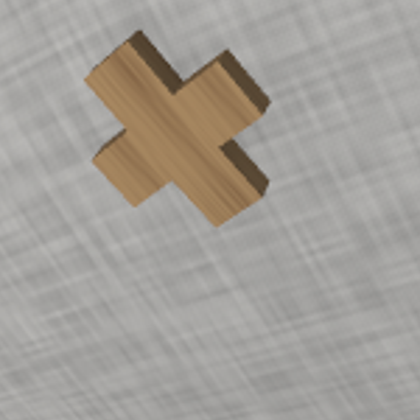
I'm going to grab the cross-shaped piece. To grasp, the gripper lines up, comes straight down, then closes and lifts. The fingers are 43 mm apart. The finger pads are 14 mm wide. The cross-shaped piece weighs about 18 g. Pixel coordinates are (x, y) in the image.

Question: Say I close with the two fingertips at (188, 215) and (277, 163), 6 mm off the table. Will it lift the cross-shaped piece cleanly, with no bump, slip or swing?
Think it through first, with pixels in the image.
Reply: Way in: clear.
The fingers overlap it by 5 mm from their tips.
Width at the pads: 23 mm
Once gripped, the pads press on it head-on.
Weight: about 18 g
Center of mass: (177, 131), 29 mm horizontally from the middle of where it's gripped
The pads can hold that.
Answer: Yes.
